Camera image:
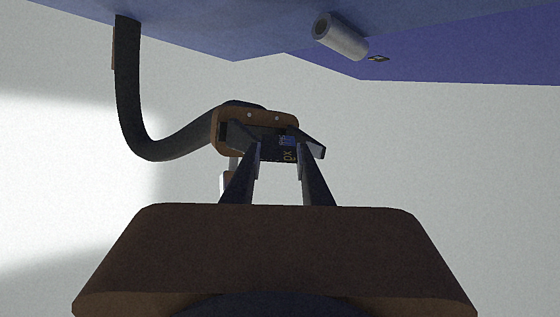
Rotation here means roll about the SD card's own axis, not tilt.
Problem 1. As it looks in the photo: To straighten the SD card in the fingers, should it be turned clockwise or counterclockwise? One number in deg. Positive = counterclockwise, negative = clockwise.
4
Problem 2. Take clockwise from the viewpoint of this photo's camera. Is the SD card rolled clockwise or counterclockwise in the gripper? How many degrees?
4° clockwise
